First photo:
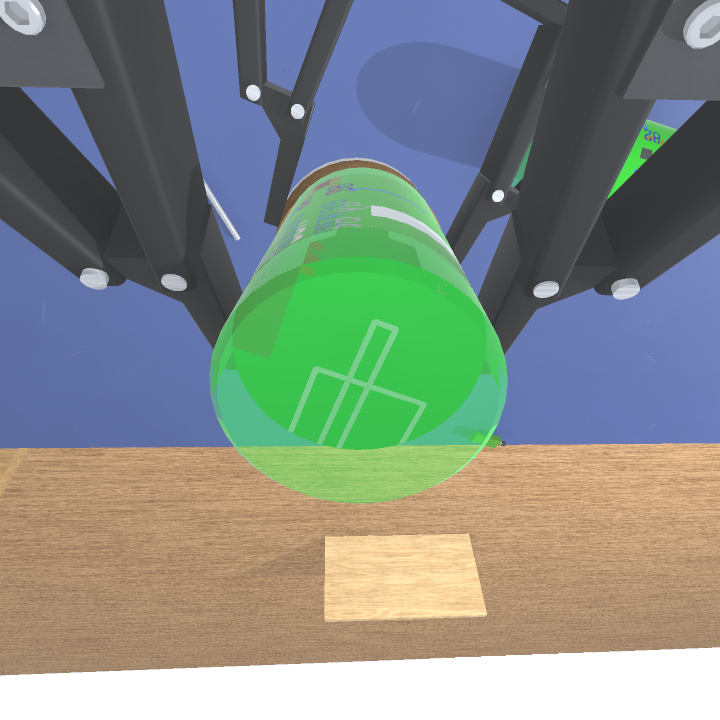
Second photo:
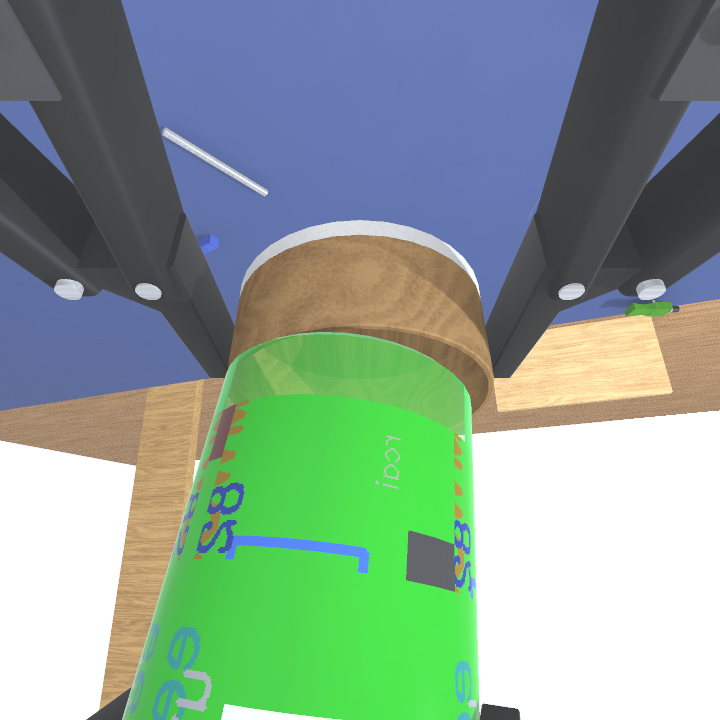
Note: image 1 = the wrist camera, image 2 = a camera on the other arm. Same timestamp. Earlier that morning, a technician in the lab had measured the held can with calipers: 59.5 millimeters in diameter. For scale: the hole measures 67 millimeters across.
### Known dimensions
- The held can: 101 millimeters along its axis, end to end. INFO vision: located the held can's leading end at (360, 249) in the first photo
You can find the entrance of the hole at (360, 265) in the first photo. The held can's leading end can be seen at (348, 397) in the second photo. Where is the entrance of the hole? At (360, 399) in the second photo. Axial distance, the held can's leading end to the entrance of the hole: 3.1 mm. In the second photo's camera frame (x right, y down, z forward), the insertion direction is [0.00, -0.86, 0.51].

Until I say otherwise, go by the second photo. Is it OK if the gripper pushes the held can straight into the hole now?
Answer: Not yet. Tilt the held can's tail end 6.0° to the right, pivoting on its leading end. Shift the held can 3.0 mm to the right and 7.7 mm away from the viewer. Then push it straight in.
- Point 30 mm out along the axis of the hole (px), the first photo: (366, 300)
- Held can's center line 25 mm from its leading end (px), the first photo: (360, 271)
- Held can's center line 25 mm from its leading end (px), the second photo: (334, 498)
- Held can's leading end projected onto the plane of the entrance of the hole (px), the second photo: (348, 386)
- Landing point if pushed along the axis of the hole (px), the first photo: (360, 246)
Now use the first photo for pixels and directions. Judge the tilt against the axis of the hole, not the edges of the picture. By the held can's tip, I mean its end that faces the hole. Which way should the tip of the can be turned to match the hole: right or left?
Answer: Left
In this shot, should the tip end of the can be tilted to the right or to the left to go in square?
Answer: It should be tilted to the left.
